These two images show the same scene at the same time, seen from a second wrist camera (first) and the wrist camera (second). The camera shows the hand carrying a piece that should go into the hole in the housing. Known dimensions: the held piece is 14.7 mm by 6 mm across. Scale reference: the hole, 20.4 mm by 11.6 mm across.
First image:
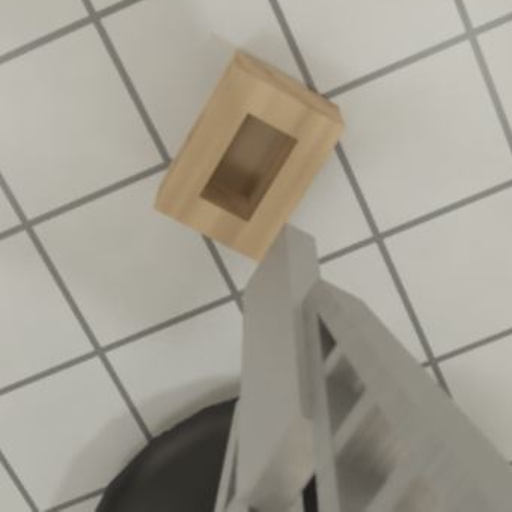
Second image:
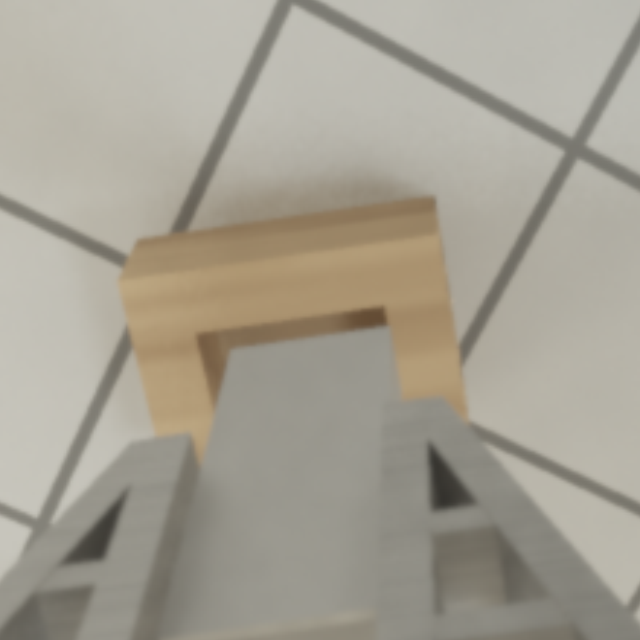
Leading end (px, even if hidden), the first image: [278, 261]
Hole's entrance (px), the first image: [248, 168]
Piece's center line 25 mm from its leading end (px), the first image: [282, 333]
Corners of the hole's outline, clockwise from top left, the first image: [247, 112], [298, 140], [248, 222], [198, 196]
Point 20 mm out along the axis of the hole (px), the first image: [247, 205]
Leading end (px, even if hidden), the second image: [316, 366]
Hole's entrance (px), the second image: [300, 370]
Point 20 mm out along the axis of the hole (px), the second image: [290, 440]
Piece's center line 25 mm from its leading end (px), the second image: [304, 472]
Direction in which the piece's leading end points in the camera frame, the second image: [-0.07, -0.45, 0.89]
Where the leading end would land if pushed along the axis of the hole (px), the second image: [326, 283]
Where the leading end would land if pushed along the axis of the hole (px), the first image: [275, 207]
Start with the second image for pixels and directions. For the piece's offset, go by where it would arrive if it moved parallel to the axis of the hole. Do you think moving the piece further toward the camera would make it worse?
Yes
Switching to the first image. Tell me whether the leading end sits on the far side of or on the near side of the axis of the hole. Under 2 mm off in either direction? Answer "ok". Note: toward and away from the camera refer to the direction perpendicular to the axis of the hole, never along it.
Far side
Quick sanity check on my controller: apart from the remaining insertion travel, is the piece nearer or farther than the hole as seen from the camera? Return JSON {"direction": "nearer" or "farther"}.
{"direction": "farther"}
